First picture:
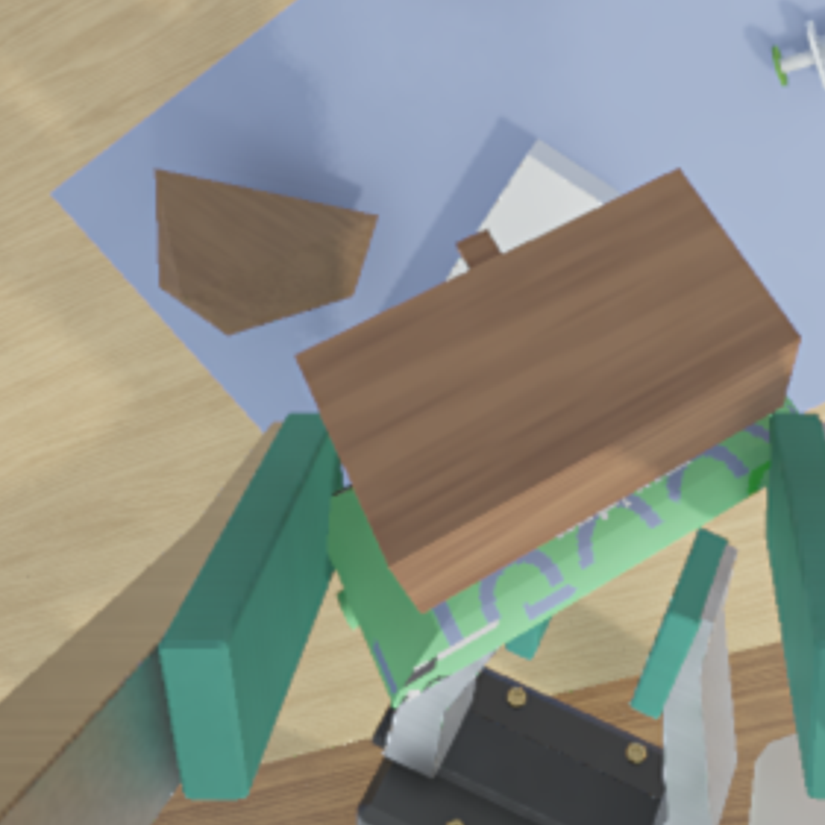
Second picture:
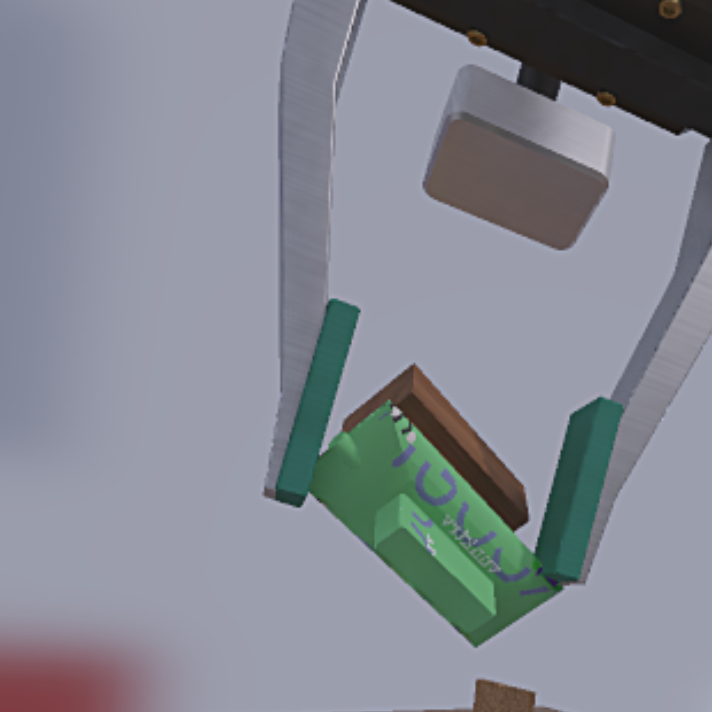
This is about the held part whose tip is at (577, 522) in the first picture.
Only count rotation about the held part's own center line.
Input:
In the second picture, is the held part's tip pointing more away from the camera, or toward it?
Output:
toward
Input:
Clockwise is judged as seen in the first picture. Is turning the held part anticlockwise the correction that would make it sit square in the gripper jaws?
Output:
no
